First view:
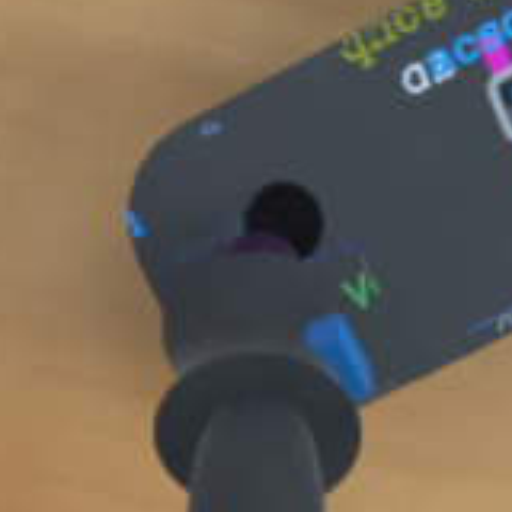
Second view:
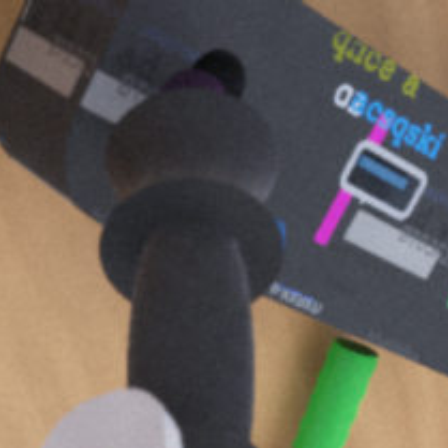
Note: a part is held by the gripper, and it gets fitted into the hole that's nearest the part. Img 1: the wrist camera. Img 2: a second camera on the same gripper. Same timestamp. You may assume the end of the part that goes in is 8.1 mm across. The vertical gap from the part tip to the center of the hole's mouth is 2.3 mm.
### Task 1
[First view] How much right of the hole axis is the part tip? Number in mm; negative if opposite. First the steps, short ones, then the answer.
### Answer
Tip at x=260, y=263, hole at x=282, y=224
Gap along the axis ≈ 2.3 mm
Pushed straight in, it lands at x=261, y=263
Its miss has a component of 21.6 px left
Scale that way ≈ 9.34 px/mm
Offset = 21.6 / 9.34 = 2.3 mm
So: -2.3
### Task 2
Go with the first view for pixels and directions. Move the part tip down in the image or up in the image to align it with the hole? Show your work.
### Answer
Tip at x=260, y=263, hole at x=282, y=224
Gap along the axis ≈ 2.3 mm
Pushed straight in, it lands at x=261, y=263
Its miss has a component of 39.0 px down in the image
Scale that way ≈ 9.82 px/mm
Offset = 39.0 / 9.82 = 4.0 mm
So: Up
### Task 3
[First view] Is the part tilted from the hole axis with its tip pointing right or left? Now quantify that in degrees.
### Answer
0 degrees
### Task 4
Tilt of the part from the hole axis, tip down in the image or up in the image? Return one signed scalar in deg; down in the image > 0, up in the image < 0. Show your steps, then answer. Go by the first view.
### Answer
Tip at x=260, y=263
30 mm back along its center line: x=257, y=455
If it were straight, that would be at x=253, y=265
The difference has a component of 193.5 px down in the image
At about 11.35 px/mm, that's 193.5 / 11.35 = 17.0 mm
Its back end leans asin(17.0 / 30) = 35° that way, so its tip points up in the image
So: -35
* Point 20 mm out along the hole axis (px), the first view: x=281, y=220
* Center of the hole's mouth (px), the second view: x=215, y=85
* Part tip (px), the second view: x=192, y=97
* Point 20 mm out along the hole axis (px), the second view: x=307, y=133
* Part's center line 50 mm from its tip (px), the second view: x=190, y=409
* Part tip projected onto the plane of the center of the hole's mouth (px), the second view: x=182, y=92
